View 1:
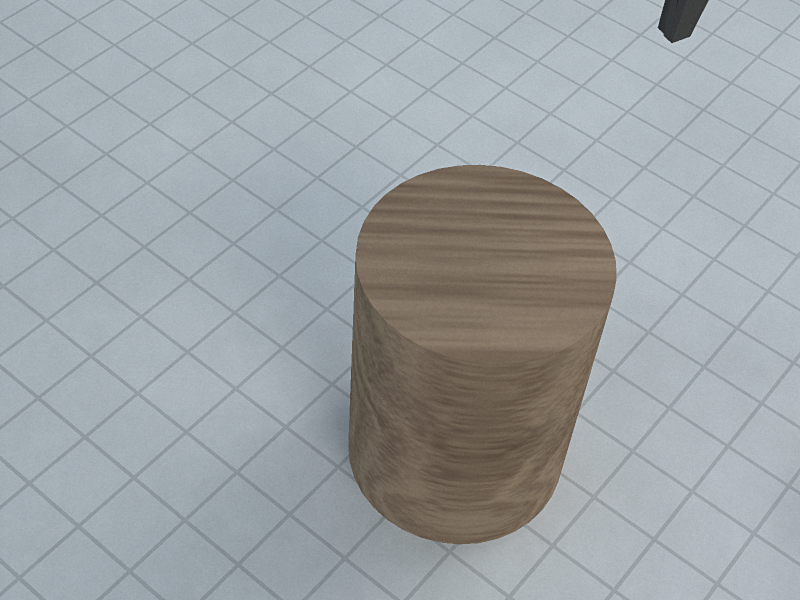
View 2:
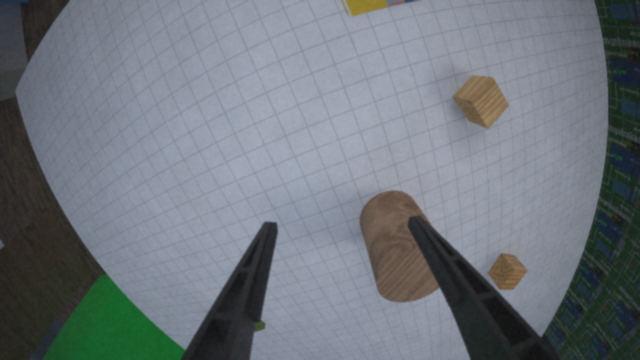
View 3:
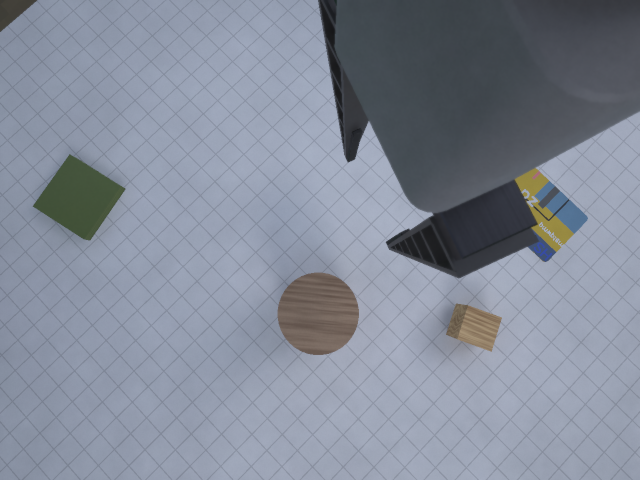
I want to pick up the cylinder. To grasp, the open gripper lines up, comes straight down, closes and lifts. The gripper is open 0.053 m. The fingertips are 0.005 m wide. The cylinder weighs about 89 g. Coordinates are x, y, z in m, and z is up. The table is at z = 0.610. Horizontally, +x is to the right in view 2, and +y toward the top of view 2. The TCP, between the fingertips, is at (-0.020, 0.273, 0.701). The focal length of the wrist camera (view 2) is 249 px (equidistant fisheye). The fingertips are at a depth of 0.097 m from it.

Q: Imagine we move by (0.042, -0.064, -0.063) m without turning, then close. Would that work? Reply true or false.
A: false

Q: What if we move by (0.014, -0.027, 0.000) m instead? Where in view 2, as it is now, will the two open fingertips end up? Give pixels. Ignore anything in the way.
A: (314, 274) and (423, 266)

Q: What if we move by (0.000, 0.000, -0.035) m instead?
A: (286, 188) and (386, 185)

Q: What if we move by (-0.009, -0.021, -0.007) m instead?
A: (265, 253) and (377, 250)

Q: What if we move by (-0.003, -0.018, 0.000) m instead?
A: (275, 260) and (394, 255)

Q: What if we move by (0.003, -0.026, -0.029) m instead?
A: (293, 235) and (388, 231)

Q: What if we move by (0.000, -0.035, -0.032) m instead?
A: (290, 244) and (380, 241)

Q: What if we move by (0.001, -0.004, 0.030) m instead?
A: (271, 290) and (435, 279)

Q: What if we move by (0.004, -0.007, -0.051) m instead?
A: (296, 188) and (384, 185)
